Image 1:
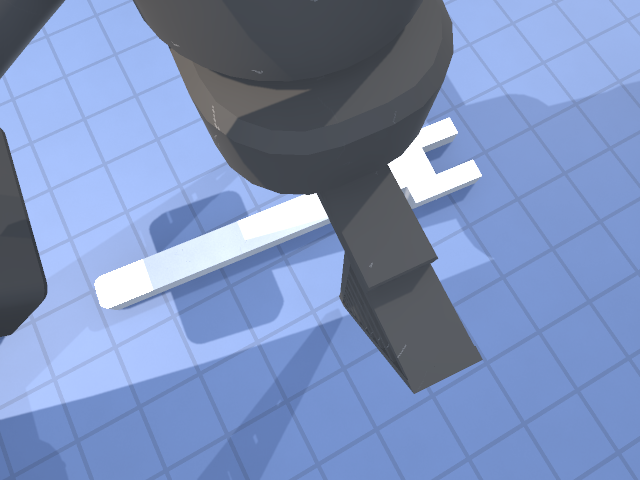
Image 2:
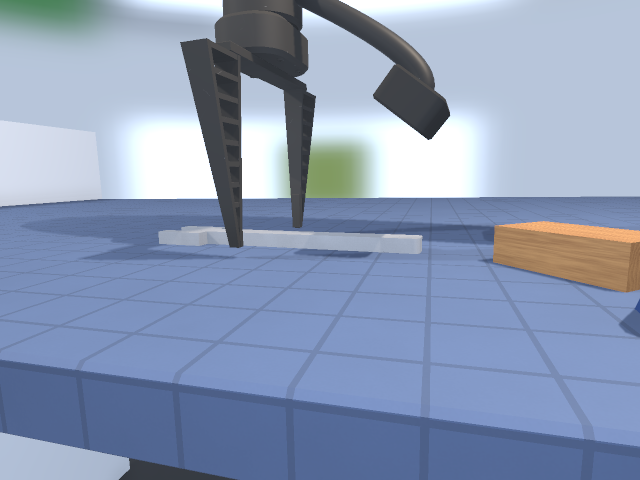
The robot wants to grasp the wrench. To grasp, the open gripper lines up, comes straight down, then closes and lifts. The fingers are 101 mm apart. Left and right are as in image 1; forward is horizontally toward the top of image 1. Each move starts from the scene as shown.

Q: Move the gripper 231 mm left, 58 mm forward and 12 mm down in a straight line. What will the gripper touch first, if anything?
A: The wrench

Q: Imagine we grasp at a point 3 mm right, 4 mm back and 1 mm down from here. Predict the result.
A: It's held firmly, and lifts cleanly.

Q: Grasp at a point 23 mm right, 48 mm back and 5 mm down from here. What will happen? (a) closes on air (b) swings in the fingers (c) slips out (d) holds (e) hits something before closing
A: e

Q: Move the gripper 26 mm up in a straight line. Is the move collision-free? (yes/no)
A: yes

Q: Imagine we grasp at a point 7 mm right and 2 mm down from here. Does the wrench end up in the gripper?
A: Yes

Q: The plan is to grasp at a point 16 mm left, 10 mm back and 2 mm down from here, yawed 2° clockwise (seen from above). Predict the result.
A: It's held firmly, and lifts cleanly.
